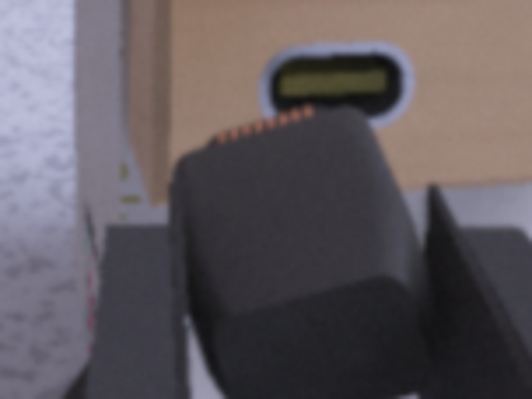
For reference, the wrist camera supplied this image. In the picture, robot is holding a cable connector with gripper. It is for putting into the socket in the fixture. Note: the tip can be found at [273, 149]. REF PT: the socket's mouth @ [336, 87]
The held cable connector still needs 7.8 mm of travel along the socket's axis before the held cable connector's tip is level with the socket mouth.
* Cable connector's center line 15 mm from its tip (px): [298, 255]
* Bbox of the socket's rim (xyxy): [268, 51, 404, 122]
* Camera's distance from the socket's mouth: 9.9 cm
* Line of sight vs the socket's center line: 27°
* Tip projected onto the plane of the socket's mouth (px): [247, 107]
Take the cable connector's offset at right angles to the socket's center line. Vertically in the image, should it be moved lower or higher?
Higher
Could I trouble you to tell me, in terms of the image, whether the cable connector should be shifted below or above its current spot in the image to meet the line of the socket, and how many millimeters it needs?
Above, 1 mm
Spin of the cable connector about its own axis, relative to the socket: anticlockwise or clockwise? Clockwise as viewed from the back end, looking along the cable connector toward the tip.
Anticlockwise
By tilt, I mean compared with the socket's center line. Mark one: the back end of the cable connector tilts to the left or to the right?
left
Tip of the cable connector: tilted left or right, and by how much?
Right by 9°
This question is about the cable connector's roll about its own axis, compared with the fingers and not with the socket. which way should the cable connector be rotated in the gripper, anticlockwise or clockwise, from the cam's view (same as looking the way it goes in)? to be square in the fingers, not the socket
clockwise
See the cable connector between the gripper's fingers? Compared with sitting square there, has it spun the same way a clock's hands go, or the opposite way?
It has spun the opposite way to a clock's hands, by 17°.
